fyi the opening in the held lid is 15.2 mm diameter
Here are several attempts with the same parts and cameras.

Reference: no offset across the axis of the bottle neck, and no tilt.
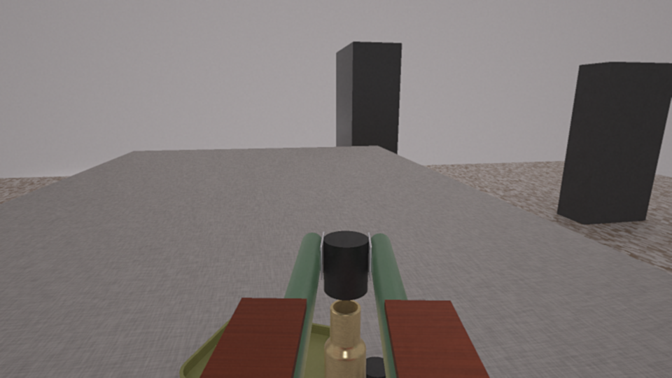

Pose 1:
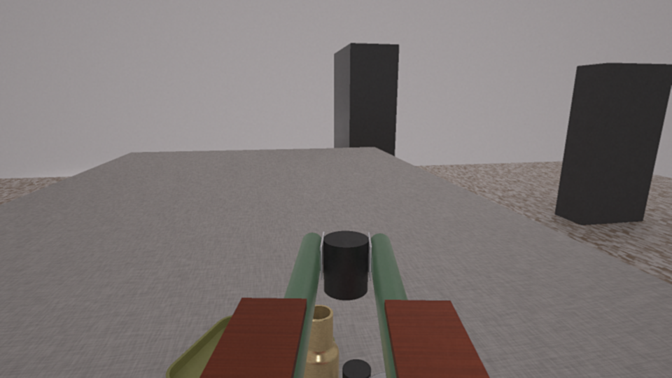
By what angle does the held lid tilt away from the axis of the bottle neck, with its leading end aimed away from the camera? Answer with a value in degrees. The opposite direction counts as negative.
0

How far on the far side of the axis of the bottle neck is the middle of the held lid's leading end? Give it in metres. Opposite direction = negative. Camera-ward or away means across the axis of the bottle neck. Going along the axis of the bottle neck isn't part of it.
-0.0055

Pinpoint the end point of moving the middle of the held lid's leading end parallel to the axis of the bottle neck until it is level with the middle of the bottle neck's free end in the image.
[345, 318]

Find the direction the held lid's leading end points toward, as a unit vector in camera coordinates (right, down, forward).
[0.00, 0.97, 0.24]

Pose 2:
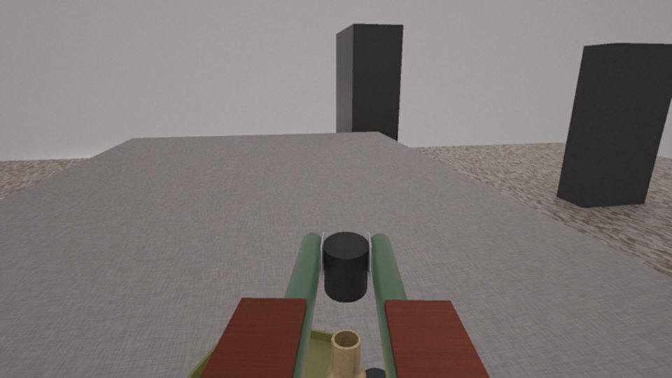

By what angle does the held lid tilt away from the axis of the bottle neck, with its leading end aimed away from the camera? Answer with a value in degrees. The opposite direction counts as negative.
11

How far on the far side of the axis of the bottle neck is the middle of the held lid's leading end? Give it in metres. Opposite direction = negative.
0.0035

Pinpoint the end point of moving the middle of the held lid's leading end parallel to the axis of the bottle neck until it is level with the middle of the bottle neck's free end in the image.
[345, 334]

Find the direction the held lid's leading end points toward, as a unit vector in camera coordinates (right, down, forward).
[0.00, 0.88, 0.47]

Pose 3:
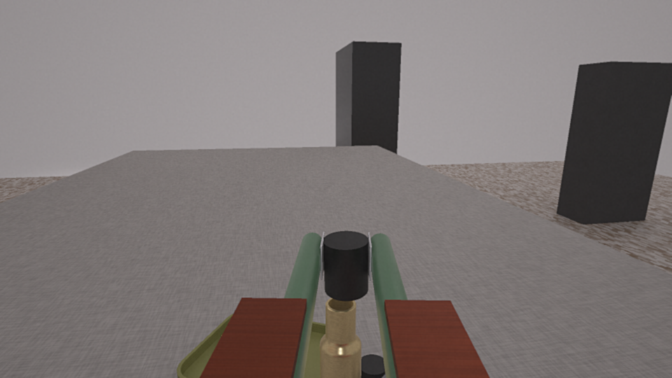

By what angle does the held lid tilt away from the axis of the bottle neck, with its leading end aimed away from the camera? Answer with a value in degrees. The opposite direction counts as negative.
3

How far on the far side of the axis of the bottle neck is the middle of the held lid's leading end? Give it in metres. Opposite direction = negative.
-0.0001

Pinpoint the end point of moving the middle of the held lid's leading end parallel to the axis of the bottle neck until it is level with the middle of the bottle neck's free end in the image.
[346, 303]

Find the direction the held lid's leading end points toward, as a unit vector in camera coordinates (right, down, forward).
[0.02, 0.96, 0.29]

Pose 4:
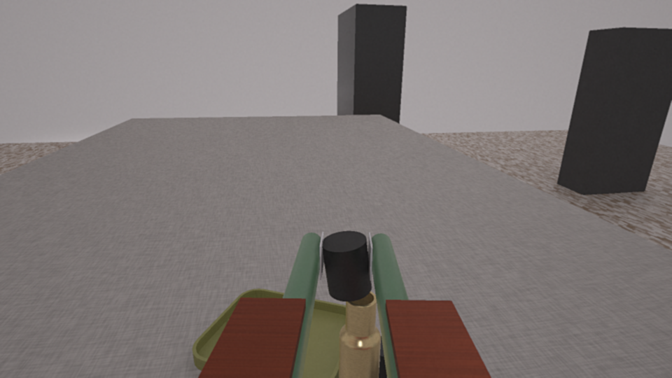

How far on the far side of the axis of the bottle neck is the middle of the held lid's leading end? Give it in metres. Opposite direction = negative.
0.0002

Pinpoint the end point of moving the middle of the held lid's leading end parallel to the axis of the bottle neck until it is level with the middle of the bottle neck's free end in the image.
[350, 296]

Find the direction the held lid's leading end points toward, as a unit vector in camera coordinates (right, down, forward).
[0.12, 0.94, 0.32]

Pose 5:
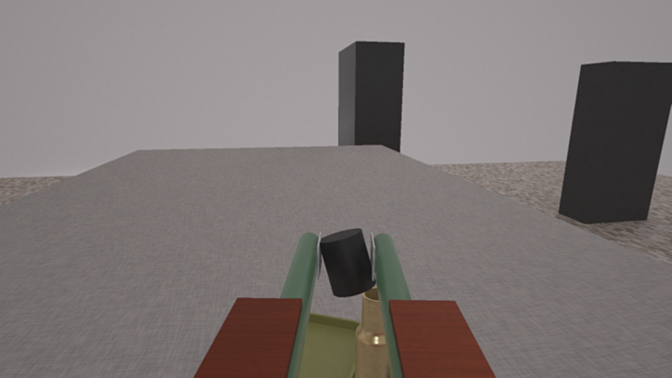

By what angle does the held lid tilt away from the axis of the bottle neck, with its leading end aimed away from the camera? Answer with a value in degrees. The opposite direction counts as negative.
-9

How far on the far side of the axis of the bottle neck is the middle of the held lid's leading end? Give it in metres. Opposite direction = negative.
-0.0097

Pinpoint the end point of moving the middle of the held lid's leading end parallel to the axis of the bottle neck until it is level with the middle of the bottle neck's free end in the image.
[354, 304]

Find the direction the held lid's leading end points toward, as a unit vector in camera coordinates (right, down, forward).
[0.27, 0.96, 0.07]

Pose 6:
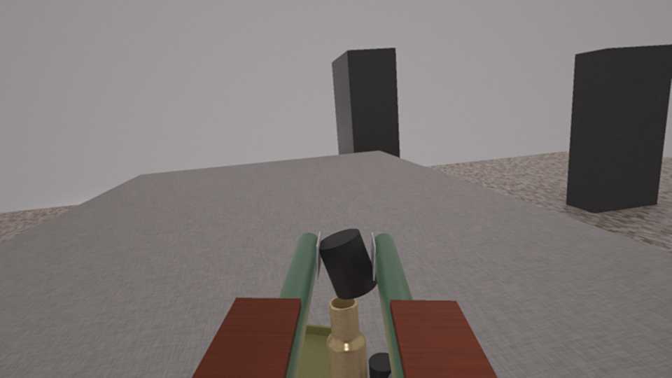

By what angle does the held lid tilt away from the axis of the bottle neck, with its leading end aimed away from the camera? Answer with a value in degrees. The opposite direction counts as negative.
-2

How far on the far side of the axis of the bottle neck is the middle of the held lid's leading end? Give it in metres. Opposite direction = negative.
-0.0121

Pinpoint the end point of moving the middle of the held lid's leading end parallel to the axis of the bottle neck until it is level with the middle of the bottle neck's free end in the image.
[359, 314]

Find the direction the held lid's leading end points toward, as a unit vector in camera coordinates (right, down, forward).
[0.35, 0.92, 0.18]
